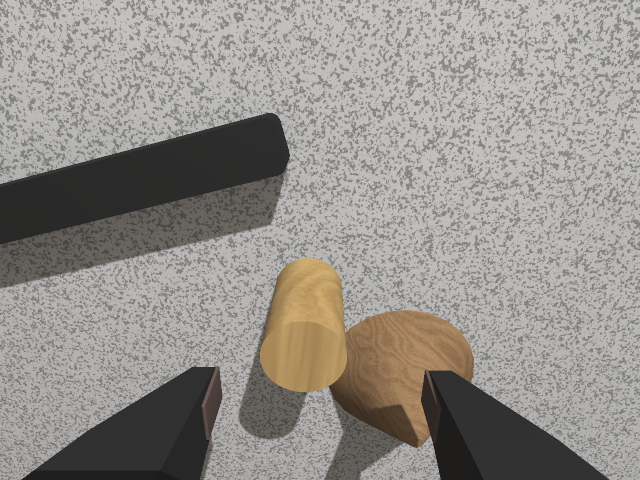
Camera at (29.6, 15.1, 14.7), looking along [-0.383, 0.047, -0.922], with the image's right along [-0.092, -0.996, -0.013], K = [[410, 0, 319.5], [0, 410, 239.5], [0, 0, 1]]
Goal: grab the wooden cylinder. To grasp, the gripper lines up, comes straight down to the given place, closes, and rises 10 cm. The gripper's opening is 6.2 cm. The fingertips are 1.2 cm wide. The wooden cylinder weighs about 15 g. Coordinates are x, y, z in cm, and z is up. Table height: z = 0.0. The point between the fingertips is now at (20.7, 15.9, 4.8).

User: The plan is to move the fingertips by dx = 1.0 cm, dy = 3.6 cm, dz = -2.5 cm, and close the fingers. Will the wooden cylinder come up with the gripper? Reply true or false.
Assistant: false
